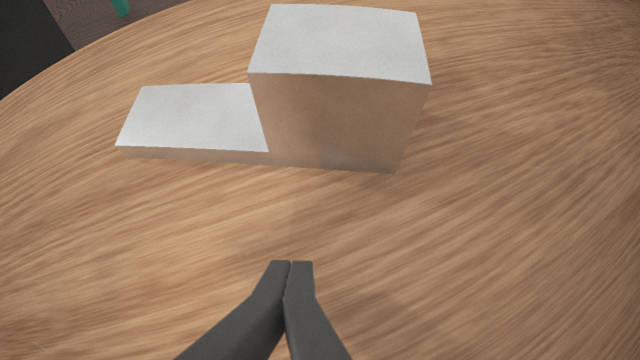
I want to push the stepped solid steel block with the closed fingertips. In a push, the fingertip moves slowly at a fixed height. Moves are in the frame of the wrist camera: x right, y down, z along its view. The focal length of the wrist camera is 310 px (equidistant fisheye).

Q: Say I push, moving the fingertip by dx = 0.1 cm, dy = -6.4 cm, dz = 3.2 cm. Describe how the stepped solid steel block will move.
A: It slides along with almost no turn.

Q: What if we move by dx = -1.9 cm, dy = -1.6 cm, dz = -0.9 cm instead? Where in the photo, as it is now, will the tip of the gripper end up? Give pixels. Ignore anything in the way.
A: [235, 241]

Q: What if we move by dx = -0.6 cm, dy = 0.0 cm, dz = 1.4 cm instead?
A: [280, 267]

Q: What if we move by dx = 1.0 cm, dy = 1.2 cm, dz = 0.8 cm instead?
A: [317, 299]

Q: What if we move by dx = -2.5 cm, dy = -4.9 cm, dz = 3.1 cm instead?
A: [245, 157]
